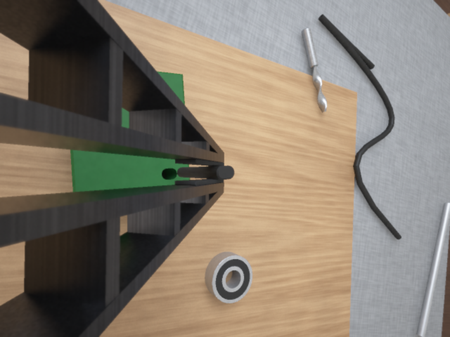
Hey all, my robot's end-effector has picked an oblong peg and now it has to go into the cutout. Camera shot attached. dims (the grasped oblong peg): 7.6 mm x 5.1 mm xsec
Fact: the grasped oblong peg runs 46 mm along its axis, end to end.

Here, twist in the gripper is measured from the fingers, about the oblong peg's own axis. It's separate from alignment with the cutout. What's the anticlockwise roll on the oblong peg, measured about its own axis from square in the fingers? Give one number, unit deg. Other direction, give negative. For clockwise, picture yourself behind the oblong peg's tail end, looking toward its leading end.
4.1

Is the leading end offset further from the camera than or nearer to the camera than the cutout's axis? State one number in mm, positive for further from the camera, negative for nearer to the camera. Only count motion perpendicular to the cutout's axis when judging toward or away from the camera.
4

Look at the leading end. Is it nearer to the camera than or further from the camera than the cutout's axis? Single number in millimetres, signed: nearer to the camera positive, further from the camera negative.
-4
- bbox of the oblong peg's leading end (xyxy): [177, 168, 189, 176]
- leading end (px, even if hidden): [183, 172]
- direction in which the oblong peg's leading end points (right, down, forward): [-0.47, 0.01, 0.88]
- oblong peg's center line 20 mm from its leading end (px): [198, 172]
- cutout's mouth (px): [169, 173]
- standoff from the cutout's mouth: 11 mm
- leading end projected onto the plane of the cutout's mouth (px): [176, 172]
